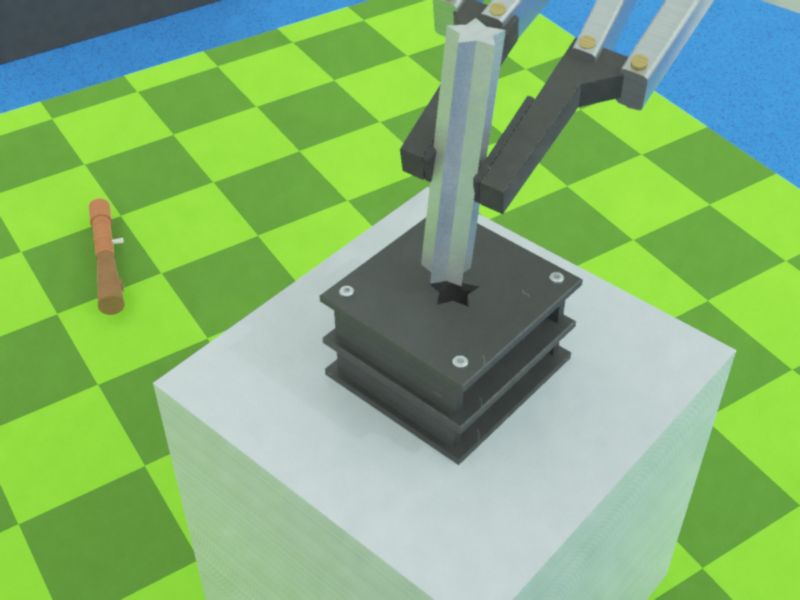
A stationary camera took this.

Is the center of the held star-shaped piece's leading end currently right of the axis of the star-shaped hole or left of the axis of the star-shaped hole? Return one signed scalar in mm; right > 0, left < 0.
-2.4

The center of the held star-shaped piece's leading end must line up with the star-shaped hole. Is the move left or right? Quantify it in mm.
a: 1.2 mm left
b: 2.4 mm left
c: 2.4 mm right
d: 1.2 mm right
c
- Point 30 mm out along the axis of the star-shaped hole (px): (457, 207)
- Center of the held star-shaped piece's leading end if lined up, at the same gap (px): (454, 276)
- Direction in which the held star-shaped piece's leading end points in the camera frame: [-0.07, 0.75, 0.65]
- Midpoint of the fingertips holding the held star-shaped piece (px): (451, 181)
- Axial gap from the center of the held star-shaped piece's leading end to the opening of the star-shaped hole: 5.5 mm

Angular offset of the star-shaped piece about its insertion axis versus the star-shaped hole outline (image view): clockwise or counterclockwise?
counterclockwise

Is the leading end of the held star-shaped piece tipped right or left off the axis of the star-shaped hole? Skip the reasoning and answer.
Left
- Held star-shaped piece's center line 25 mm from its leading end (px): (455, 198)
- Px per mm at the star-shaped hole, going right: 3.5
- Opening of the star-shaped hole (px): (453, 290)
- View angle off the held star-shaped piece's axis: 51 deg

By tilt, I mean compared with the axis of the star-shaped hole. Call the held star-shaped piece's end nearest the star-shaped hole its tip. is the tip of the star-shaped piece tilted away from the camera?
no

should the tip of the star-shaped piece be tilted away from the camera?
yes

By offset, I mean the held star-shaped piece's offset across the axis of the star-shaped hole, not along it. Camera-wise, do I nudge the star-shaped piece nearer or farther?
nearer

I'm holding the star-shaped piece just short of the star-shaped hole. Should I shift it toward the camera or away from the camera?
I should shift it toward the camera.
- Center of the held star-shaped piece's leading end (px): (445, 271)
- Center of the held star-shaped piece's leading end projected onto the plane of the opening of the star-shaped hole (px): (445, 285)
